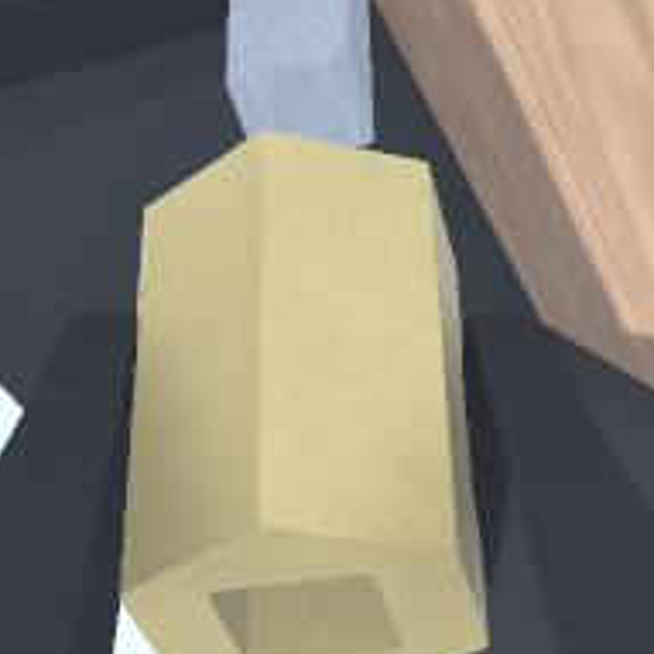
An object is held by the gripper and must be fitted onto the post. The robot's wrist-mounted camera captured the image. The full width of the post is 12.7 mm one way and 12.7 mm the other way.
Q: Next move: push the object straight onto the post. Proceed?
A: Yes. It's lined up and straight, so slide it straight on.
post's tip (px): (301, 111)
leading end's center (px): (303, 235)
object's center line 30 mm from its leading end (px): (306, 513)
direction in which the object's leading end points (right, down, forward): [0.00, -0.76, 0.65]
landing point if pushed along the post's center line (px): (302, 112)
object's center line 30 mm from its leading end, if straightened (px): (305, 513)
